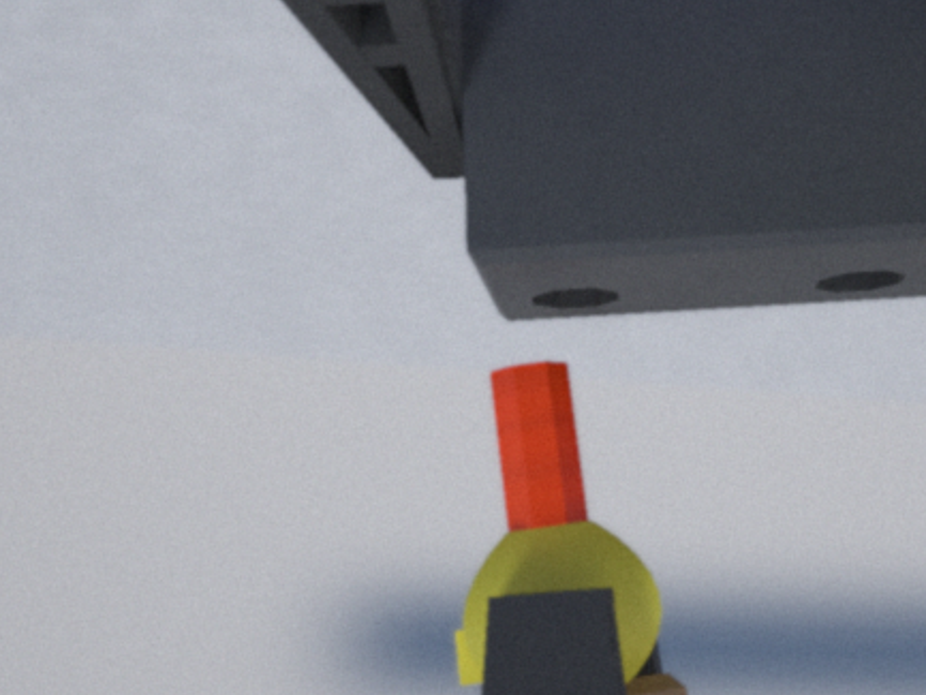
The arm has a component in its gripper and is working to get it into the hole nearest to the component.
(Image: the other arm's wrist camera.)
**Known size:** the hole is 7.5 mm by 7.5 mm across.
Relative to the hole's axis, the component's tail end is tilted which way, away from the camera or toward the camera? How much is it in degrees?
2 degrees away
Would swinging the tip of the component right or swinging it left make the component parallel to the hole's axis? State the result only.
Right
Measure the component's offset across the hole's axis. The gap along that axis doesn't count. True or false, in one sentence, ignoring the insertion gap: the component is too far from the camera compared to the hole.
False, it is not too far from the camera.
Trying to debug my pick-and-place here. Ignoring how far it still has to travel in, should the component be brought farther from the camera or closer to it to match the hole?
Farther
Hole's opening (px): (575, 298)
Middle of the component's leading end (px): (528, 367)
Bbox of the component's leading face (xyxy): [489, 360, 567, 375]
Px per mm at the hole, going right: 11.4
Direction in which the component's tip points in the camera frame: [-0.14, -0.96, 0.25]
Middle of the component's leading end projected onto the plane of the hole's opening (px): (525, 293)
